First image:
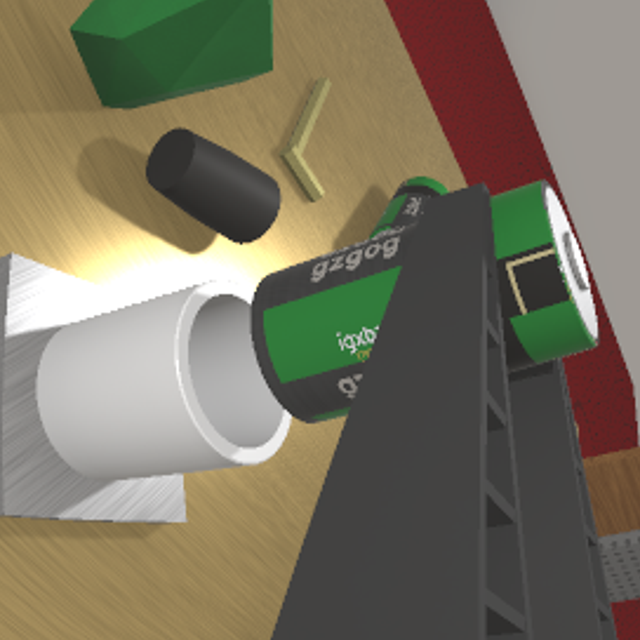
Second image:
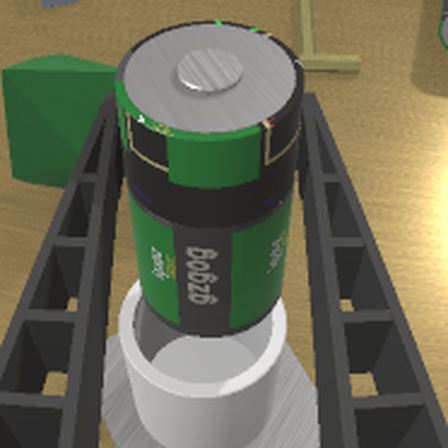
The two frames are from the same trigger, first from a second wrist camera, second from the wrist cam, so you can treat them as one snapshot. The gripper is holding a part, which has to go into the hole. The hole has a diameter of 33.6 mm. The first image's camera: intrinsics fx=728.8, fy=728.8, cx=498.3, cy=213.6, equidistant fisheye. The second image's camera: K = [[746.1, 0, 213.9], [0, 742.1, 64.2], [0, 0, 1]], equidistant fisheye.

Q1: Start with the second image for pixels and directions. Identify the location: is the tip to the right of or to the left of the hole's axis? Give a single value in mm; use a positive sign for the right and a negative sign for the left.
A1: 2.2
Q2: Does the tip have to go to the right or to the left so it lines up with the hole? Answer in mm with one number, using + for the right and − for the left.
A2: -2.2
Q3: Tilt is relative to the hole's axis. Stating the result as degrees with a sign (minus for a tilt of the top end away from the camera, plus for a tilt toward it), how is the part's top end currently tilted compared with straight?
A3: -4°
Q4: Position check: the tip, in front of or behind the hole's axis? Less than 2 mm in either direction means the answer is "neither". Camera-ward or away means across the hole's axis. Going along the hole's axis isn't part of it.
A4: behind
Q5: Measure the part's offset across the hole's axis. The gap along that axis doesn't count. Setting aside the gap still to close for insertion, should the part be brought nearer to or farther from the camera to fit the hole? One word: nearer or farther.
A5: nearer
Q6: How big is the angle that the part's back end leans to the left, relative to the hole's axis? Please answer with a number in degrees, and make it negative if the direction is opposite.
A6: 0
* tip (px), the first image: [295, 347]
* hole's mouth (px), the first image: [240, 370]
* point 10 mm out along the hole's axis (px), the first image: [278, 362]
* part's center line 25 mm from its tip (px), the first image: [400, 316]
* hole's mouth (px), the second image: [202, 321]
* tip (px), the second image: [211, 278]
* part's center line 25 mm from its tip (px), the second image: [210, 208]
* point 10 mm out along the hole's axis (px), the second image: [202, 300]
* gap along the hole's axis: 12.0 mm
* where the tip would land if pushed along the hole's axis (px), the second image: [211, 303]
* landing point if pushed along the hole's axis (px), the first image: [251, 357]
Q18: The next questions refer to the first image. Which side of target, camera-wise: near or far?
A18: Far.
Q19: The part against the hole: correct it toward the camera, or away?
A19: toward the camera
